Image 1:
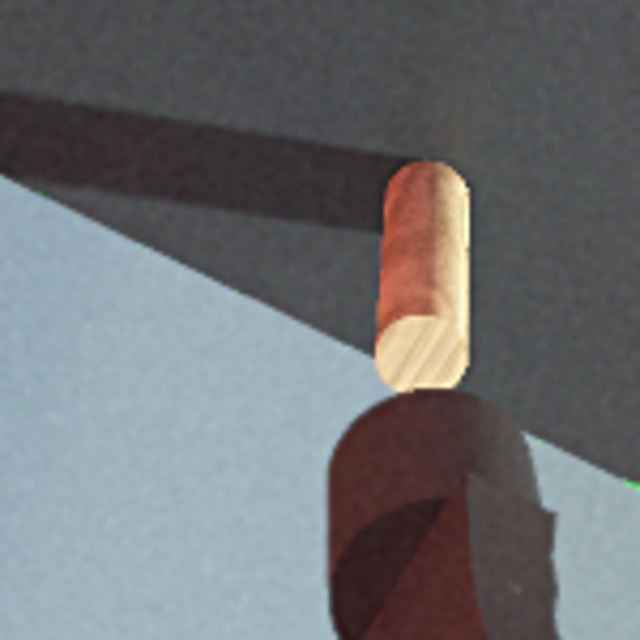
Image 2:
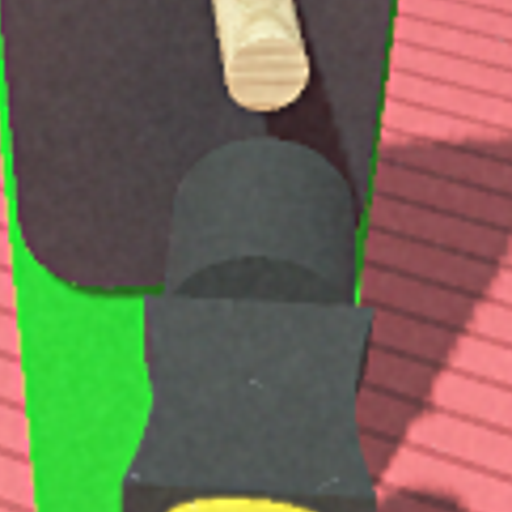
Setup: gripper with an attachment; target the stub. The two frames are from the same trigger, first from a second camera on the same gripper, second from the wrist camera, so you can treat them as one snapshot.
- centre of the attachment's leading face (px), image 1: [430, 484]
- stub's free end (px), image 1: [421, 357]
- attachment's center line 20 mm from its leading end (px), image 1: [445, 620]
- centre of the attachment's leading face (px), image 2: [263, 214]
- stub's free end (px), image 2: [267, 74]
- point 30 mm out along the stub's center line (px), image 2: [304, 255]
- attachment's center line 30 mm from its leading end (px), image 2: [251, 433]
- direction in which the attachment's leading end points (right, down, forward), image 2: [0.08, -0.79, 0.61]
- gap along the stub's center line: 23.1 mm
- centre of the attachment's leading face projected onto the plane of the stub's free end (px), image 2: [238, 78]
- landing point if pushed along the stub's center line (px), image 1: [434, 329]
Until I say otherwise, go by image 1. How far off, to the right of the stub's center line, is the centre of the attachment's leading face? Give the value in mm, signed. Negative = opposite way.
1.1
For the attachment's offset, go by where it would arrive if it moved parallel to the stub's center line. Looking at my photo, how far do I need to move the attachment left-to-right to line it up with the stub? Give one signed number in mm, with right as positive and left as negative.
-1.1 mm
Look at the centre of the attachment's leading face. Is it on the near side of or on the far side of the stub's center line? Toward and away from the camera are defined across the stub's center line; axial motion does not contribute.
near side
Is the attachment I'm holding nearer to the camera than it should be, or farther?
It's nearer than it should be.
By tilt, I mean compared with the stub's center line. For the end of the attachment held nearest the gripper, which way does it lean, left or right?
right
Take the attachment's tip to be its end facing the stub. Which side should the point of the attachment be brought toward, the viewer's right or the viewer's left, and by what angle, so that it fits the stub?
The viewer's right, 4°
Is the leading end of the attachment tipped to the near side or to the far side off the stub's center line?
far side
